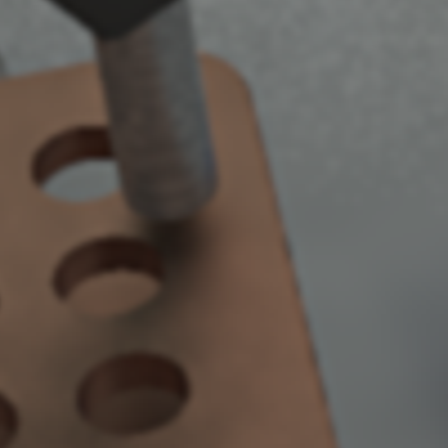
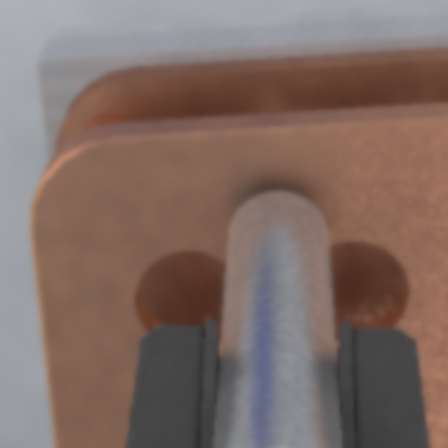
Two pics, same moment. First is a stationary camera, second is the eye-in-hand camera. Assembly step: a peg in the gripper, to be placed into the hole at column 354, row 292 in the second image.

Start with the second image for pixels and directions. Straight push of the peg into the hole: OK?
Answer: No. Move the peg 6 mm to the right and 6 mm further from the camera. Then push it straight in.
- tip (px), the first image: (170, 190)
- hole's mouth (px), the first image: (108, 275)
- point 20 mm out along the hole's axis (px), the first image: (74, 94)
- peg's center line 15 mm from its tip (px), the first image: (147, 55)
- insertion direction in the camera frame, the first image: [0.17, 0.67, 0.72]
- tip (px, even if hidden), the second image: (278, 235)
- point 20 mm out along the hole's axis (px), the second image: (363, 394)
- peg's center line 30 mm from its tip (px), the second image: (277, 393)
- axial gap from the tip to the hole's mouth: 2 mm
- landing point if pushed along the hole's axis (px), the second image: (278, 225)
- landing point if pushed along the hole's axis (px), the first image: (174, 210)
